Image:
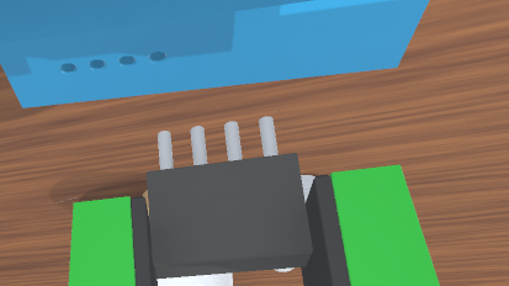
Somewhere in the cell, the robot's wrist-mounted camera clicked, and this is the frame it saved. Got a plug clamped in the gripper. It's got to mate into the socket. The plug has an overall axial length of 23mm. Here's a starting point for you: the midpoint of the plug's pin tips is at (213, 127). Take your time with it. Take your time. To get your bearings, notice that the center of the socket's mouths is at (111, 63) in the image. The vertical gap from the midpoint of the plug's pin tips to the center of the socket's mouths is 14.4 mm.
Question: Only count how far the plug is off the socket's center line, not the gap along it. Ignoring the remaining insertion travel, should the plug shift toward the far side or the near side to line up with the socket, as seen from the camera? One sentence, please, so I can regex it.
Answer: It should shift toward the far side.

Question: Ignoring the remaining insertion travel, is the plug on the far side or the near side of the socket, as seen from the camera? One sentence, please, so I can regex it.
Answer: It is on the near side.

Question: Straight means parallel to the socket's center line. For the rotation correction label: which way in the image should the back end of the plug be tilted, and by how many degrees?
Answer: Left, 3°

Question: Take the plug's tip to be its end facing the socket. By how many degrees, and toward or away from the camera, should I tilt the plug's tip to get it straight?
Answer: 2 degrees, toward the camera.

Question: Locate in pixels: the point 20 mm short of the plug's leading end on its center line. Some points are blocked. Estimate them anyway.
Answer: (227, 245)

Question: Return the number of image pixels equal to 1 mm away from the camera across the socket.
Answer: 3.5

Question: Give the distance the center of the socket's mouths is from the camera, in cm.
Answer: 11.5 cm

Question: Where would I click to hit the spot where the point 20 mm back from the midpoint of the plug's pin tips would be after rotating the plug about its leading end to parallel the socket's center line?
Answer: (219, 248)

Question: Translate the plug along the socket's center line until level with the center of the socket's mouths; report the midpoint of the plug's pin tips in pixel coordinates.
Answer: (210, 48)

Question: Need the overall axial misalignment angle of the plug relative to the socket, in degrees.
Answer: 4°
